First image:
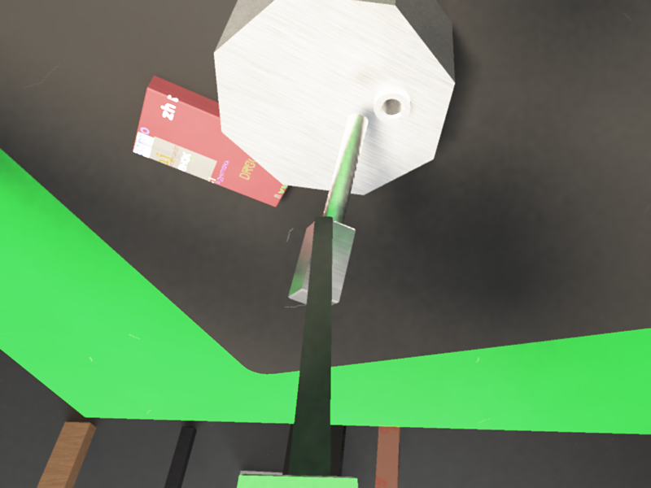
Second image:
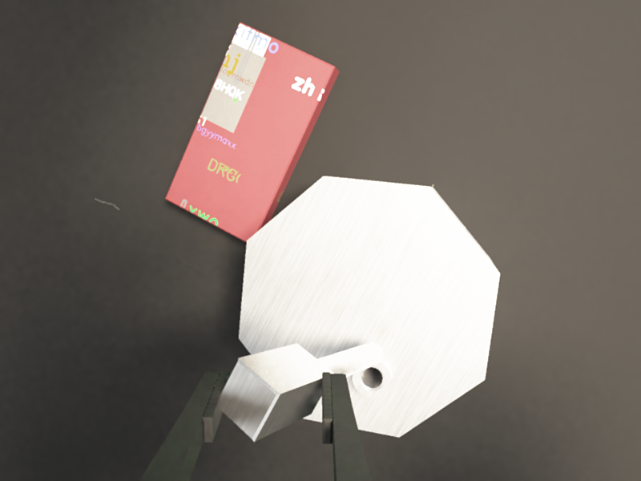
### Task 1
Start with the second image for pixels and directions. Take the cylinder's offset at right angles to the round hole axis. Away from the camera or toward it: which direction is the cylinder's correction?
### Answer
Away from the camera.
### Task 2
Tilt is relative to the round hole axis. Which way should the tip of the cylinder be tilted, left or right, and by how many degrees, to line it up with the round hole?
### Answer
Left, 17.6 degrees
